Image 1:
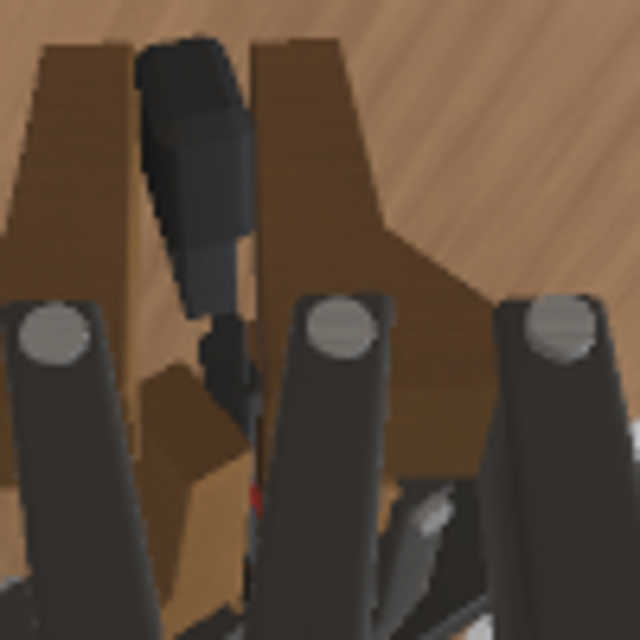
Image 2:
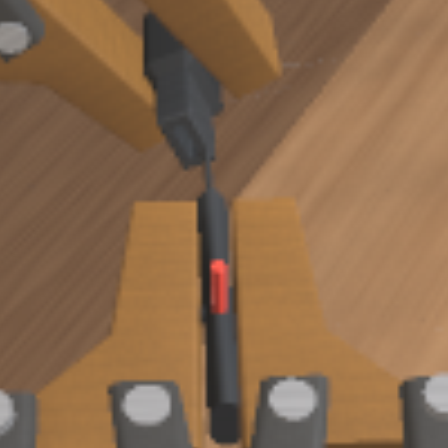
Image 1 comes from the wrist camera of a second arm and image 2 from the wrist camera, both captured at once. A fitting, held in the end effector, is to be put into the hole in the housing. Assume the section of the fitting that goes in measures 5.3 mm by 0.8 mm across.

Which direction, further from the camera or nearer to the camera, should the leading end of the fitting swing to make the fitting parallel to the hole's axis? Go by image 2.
further

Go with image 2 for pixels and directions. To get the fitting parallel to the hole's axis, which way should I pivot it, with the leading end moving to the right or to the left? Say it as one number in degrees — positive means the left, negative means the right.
0

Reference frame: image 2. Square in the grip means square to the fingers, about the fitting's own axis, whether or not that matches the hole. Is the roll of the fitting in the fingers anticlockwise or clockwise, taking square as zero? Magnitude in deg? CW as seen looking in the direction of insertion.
Can't tell exactly from this view: probably between 10° clockwise and 21° anticlockwise. I'd look again from closer, or from another side.

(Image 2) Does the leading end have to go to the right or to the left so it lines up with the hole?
left

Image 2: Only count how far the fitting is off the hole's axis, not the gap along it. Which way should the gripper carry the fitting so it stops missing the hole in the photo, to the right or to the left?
It should carry it to the left.

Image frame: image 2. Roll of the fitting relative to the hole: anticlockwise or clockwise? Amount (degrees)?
Unclear from this view: probably between 41° clockwise and 10° clockwise. I'd look again from closer, or from another side.
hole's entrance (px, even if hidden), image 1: (200, 279)
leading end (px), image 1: (228, 308)
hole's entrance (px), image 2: (186, 142)
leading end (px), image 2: (207, 164)
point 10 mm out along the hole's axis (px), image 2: (189, 196)
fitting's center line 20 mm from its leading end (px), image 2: (216, 287)
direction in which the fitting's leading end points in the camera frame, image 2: [-0.09, -0.76, 0.64]
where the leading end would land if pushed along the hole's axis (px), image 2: (205, 138)
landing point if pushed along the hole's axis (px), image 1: (227, 271)
